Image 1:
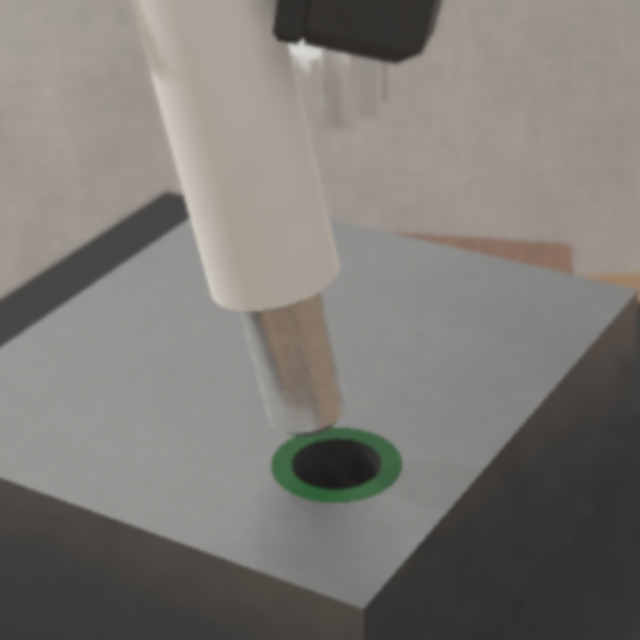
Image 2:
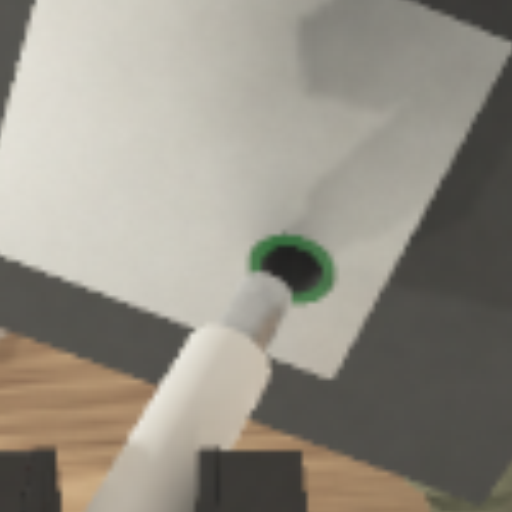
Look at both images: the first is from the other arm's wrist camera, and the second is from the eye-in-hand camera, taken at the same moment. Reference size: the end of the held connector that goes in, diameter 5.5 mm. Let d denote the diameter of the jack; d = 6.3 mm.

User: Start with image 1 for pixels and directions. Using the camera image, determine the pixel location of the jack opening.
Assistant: (336, 464)
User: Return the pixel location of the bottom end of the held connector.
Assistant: (310, 421)
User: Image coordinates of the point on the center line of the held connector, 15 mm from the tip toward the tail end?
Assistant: (261, 223)
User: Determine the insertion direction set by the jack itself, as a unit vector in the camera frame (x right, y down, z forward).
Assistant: [0.04, 0.87, 0.49]
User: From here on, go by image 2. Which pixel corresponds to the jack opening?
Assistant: (291, 269)
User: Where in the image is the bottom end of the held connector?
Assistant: (269, 289)
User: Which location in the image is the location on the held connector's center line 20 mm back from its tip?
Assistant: (192, 423)
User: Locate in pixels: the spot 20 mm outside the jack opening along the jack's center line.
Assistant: (255, 408)
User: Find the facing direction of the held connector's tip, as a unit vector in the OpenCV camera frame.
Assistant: [0.34, -0.69, 0.64]
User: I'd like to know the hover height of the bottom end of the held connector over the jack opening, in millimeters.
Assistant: 3.3
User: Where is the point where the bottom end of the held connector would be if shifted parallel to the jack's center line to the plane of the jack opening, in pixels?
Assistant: (275, 267)
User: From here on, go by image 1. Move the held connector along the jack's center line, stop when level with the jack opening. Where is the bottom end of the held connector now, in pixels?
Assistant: (312, 461)
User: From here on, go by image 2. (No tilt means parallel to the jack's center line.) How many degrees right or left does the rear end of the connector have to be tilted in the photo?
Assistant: 10° right.
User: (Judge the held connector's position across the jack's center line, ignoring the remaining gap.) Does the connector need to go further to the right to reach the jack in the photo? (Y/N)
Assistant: Y
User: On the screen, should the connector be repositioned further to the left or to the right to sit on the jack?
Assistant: It should be repositioned further to the right.
